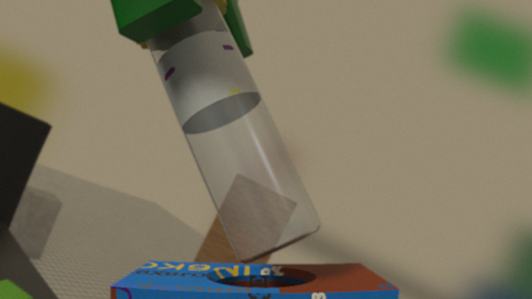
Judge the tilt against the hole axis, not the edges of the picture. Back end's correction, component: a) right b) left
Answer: a

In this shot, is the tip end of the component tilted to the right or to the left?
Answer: It's tilted to the right.

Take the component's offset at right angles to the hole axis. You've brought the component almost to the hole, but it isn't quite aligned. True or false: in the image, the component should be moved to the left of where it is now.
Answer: True

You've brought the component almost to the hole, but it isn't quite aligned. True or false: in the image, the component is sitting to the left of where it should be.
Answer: False

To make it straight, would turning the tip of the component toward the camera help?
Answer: No
